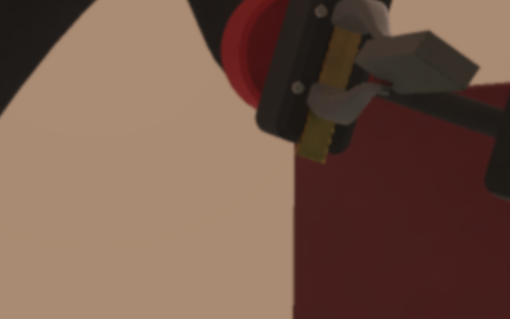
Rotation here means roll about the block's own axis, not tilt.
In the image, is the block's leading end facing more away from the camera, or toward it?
Toward
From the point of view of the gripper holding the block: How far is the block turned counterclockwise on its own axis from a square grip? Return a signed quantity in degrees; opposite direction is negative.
+19
